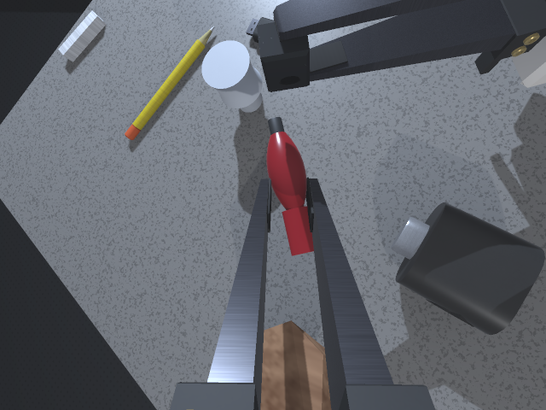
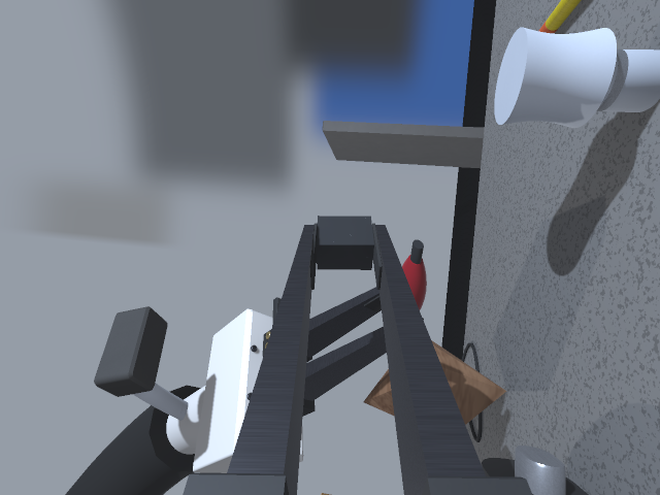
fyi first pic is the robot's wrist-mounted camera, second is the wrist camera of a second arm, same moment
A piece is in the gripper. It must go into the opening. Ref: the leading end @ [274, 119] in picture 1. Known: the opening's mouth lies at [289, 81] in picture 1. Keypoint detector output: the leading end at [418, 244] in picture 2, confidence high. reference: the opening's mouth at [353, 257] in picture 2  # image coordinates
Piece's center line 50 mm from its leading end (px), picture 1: [294, 207]
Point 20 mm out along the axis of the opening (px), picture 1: [295, 123]
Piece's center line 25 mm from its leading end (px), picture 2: [411, 283]
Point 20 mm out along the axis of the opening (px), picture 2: [352, 286]
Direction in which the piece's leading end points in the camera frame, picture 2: [-0.01, -0.80, -0.60]
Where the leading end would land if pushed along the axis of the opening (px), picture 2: [418, 242]
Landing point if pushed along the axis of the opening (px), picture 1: [274, 117]

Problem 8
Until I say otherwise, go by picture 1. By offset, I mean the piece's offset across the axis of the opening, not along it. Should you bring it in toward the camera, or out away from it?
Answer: In toward the camera

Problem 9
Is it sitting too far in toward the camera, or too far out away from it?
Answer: Too far out away from it

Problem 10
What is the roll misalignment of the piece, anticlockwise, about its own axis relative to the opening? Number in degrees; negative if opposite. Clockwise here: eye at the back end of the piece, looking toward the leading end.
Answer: -4

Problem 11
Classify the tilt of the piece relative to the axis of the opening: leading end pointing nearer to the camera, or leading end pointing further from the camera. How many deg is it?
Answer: 0°

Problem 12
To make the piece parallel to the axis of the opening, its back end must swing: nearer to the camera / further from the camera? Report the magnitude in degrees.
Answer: 0°

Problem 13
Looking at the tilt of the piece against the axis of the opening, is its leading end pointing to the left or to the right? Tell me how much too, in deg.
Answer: Left, 6°

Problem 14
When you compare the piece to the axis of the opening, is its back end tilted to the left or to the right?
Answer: Right

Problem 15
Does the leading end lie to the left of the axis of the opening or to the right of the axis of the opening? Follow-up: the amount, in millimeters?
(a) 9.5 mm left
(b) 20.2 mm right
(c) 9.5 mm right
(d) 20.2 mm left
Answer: a

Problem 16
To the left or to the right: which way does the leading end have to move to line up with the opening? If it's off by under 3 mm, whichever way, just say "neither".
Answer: Right

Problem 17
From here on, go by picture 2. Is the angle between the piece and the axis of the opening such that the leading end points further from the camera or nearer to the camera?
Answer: Further

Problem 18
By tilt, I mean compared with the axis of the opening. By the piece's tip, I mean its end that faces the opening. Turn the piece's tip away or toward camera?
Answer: toward

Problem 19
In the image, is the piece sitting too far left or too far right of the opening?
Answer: Right

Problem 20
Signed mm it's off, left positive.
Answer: -28.6 mm
